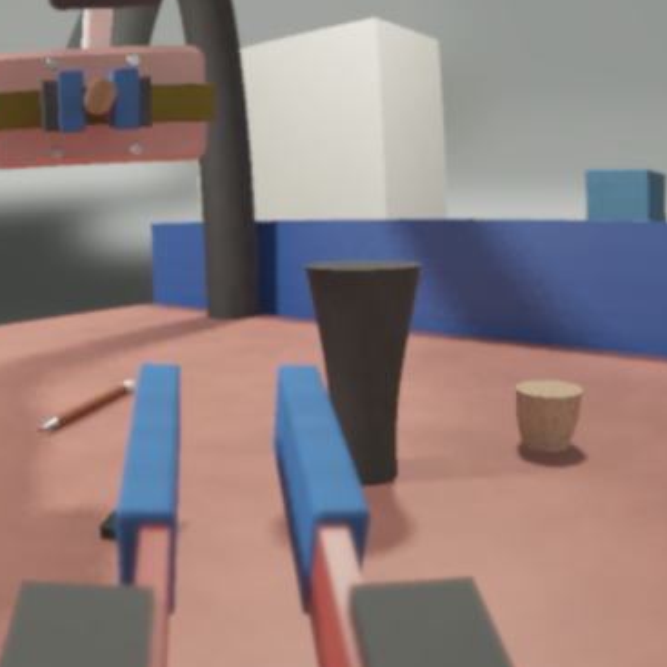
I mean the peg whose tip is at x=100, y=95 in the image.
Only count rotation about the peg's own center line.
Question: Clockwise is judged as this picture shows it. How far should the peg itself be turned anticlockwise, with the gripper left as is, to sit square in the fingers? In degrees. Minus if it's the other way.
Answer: 25
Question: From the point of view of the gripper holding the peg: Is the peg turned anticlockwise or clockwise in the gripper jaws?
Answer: Anticlockwise
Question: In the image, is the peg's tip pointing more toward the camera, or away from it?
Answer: Toward
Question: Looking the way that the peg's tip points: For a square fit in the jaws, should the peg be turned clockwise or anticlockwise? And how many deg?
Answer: 25° clockwise
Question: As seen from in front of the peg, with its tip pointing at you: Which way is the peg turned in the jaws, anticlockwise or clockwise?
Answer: Clockwise
